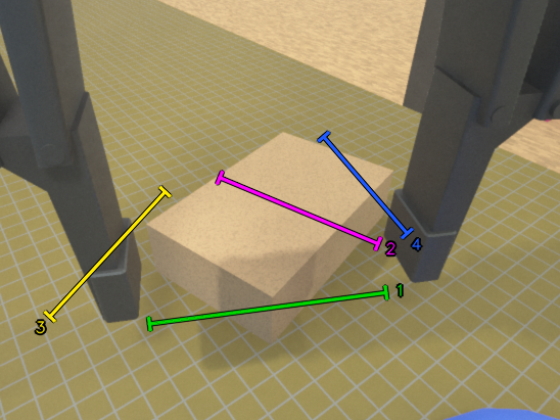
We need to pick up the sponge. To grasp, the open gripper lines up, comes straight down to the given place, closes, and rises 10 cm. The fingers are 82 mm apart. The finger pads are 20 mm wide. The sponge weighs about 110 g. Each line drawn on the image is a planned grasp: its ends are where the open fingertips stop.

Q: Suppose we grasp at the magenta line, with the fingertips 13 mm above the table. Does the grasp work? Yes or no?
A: Yes
